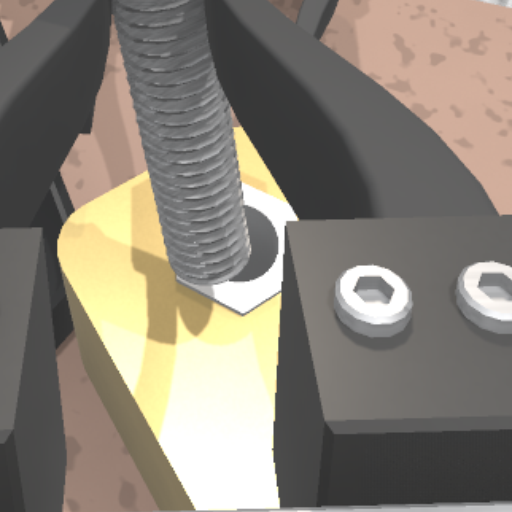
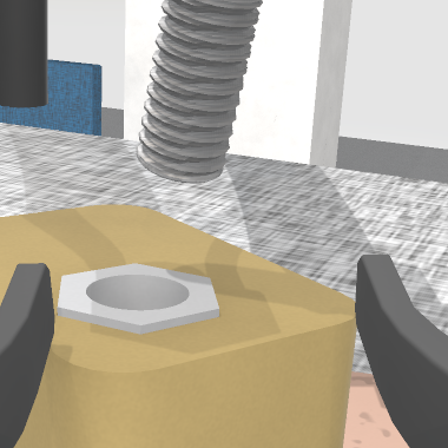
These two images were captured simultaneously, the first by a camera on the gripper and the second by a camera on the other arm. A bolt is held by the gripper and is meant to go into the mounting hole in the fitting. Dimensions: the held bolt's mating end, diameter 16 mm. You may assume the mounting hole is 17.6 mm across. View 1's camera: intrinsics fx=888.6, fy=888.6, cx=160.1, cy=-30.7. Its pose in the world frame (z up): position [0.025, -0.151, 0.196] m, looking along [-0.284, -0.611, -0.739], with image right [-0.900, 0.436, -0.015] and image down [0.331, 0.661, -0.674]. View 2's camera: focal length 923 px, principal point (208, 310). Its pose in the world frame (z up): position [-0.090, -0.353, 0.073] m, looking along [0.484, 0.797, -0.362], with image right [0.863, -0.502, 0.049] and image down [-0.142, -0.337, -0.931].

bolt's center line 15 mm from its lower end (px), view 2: (196, 82)
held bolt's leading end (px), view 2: (179, 163)
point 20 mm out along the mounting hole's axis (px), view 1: (242, 195)
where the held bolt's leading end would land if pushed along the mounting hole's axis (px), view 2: (175, 270)
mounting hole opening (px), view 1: (237, 241)
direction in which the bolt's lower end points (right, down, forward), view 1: [0.15, 0.82, 0.55]
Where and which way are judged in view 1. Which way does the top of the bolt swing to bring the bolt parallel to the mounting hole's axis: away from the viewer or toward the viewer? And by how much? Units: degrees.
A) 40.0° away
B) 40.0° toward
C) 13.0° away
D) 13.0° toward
D
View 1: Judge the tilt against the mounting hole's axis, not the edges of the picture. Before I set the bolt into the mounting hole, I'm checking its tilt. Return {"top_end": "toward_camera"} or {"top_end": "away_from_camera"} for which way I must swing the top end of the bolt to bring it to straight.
{"top_end": "toward_camera"}
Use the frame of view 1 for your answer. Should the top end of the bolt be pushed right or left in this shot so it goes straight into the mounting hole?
Right.
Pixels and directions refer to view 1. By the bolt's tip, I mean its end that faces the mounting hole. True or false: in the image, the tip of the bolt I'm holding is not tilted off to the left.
True
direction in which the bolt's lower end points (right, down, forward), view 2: [-0.20, 0.80, 0.56]
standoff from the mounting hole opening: 19.9 mm
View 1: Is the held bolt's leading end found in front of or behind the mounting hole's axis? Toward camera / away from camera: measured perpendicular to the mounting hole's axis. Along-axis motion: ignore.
in front
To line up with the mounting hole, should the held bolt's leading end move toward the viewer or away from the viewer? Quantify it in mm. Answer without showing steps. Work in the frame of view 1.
12.2 mm away
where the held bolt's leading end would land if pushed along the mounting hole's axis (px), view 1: (206, 295)
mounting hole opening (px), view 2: (137, 291)
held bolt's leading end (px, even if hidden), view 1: (209, 252)
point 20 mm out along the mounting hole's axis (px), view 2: (140, 176)
